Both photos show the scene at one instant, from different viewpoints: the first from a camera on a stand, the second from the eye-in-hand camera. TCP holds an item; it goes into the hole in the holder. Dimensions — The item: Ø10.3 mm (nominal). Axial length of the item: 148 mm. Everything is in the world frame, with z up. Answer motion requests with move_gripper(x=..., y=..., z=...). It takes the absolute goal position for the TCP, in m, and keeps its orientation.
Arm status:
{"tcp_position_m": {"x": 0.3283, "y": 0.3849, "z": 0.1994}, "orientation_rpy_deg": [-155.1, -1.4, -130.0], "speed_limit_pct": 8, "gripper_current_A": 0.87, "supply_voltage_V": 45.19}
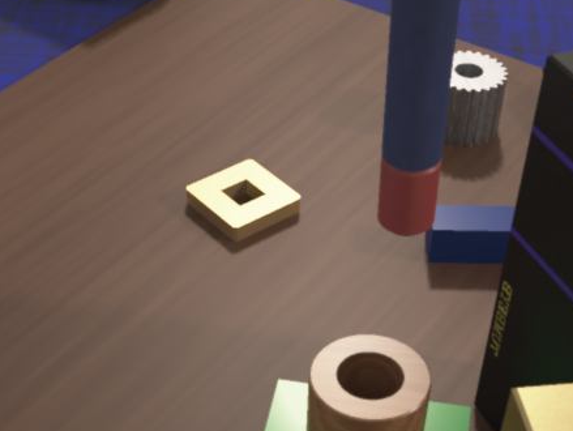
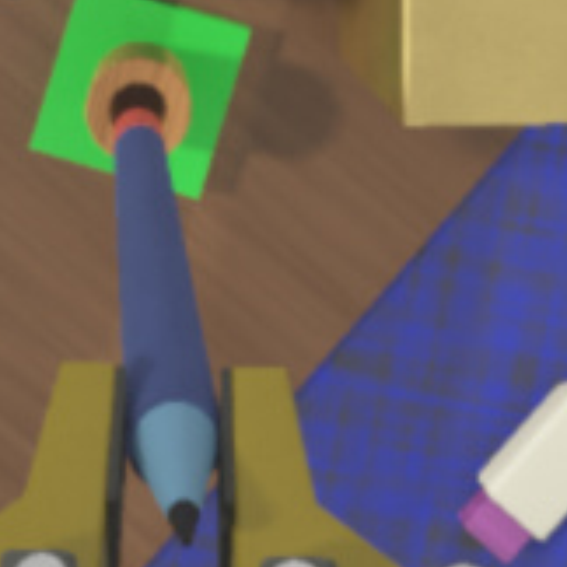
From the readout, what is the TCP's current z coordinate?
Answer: 0.1994 m
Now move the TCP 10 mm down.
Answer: move_gripper(x=0.3283, y=0.3849, z=0.1894)
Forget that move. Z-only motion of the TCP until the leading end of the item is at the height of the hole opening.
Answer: move_gripper(x=0.3283, y=0.3849, z=0.1600)
